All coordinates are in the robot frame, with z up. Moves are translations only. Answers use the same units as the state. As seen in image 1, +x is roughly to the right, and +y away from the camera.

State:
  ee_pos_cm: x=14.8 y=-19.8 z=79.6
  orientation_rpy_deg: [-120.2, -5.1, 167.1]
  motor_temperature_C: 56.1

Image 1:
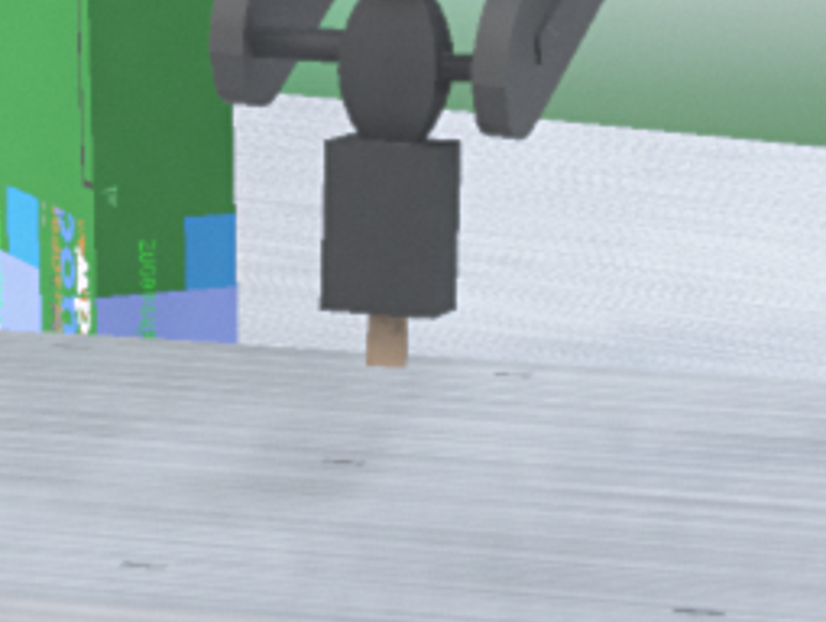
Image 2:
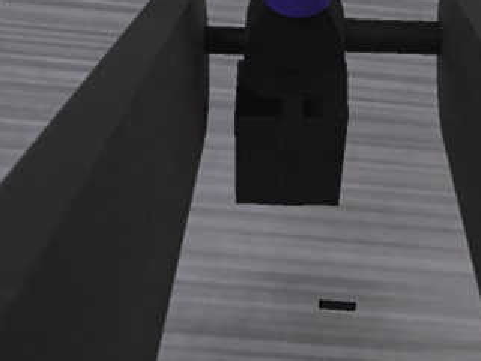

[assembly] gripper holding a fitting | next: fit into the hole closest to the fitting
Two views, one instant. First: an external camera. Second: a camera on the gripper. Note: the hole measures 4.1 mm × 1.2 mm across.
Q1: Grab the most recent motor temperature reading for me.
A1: 56.1 C
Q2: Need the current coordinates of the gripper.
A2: x=14.8 y=-19.8 z=79.6
